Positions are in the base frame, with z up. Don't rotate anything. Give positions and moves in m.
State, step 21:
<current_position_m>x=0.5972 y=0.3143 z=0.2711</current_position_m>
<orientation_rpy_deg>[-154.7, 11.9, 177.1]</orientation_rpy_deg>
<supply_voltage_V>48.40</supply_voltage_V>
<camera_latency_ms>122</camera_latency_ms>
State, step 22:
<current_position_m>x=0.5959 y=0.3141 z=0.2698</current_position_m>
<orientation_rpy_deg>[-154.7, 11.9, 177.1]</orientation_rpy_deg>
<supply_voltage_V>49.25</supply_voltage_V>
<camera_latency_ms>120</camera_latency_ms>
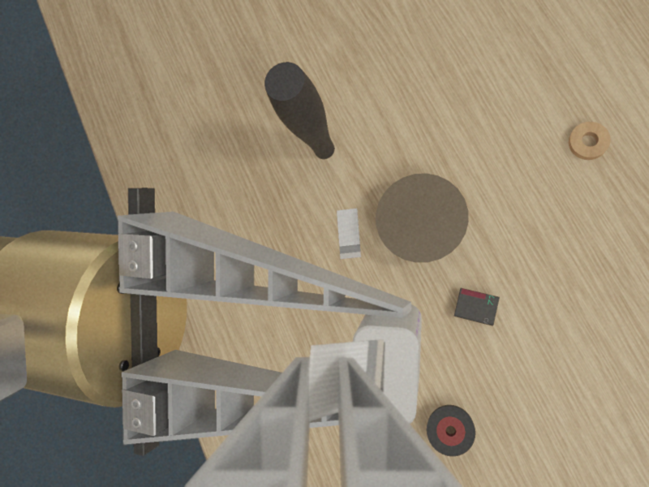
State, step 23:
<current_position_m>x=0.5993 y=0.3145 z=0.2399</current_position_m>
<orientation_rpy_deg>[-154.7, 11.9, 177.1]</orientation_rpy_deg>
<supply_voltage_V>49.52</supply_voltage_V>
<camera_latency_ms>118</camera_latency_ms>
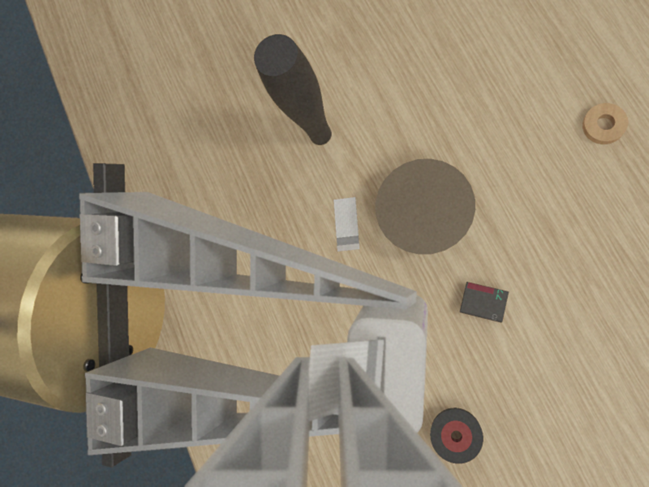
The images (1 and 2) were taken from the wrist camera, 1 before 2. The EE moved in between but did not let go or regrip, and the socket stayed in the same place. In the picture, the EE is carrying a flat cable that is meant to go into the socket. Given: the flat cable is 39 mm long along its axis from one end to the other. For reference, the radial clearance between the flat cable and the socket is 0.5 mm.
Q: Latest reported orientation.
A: [-154.7, 11.9, 177.1]
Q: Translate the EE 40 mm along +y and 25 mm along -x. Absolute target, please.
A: x=0.5743 y=0.3545 z=0.2399
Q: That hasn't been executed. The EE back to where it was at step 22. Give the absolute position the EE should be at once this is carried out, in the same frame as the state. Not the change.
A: x=0.5959 y=0.3141 z=0.2698
